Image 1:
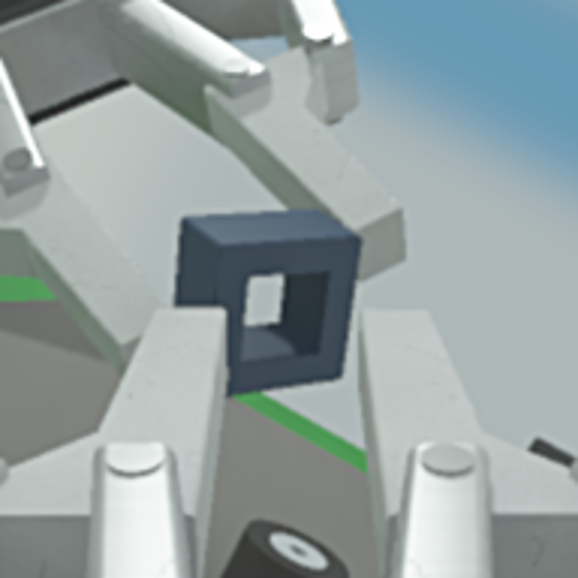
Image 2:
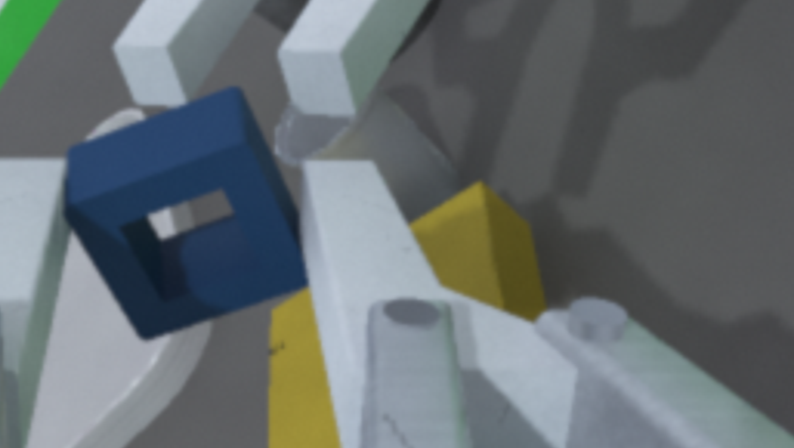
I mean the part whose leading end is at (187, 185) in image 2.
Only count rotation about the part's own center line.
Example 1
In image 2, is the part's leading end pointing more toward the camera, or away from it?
Away

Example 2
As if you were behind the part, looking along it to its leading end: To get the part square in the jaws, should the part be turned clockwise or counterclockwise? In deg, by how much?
Clockwise, 23.1 degrees
